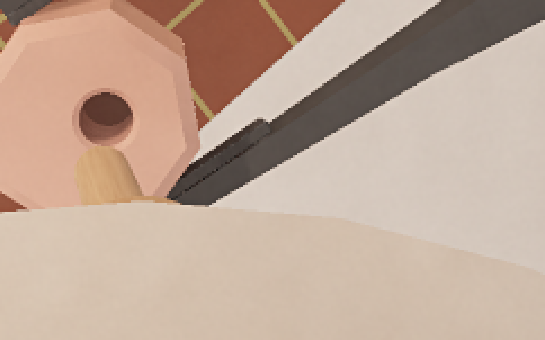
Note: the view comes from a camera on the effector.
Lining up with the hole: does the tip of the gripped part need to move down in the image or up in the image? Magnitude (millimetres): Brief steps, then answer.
Tip at [102, 173], hole at [105, 121]
Gap along the axis ≈ 12.5 mm
Pushed straight in, it lands at [104, 151]
Its miss has a component of 30.4 px down in the image
Scale that way ≈ 5.93 px/mm
Offset = 30.4 / 5.93 = 5.1 mm
Answer: up, 5.1 mm
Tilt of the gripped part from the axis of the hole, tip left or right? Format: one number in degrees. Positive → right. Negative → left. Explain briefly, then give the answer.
Tip at [102, 173]
10 mm back along its center line: [109, 192]
If it were straight, that would be at [99, 192]
The difference has a component of 9.6 px right
At about 6.83 px/mm, that's 9.6 / 6.83 = 1.4 mm
Its rear end leans asin(1.4 / 10) = 8° that way, so its tip points left
Answer: -8
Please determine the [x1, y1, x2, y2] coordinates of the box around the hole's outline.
[78, 93, 133, 147]
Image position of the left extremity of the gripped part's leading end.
[74, 174]
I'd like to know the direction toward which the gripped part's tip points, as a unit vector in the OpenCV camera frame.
[-0.12, -0.31, 0.94]
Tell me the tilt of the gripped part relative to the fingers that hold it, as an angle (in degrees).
8 degrees
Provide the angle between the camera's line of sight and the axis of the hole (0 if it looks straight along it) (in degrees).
14 degrees
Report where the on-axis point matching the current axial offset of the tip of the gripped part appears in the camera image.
[103, 140]
